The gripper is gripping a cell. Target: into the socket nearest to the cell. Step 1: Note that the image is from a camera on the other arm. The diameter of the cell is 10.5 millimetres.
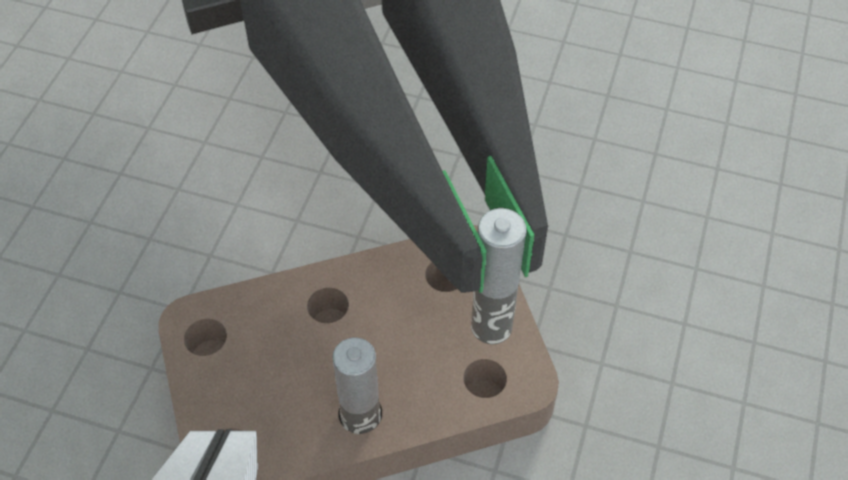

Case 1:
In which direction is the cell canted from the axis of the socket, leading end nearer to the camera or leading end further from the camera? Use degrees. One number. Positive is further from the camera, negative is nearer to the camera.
1
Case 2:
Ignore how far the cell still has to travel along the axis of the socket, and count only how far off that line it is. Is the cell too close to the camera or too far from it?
Too close
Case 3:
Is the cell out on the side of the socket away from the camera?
No
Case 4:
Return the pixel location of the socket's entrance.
[485, 378]
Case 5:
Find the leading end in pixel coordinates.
[491, 326]
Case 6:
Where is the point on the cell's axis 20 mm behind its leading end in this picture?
[496, 284]
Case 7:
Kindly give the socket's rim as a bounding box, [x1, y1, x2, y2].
[463, 359, 507, 398]
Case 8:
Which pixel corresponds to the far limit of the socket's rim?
[487, 359]
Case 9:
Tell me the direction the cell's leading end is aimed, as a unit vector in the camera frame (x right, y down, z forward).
[-0.01, 0.56, 0.83]
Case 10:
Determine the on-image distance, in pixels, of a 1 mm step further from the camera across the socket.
3.3
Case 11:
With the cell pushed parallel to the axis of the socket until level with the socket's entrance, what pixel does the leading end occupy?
[486, 380]
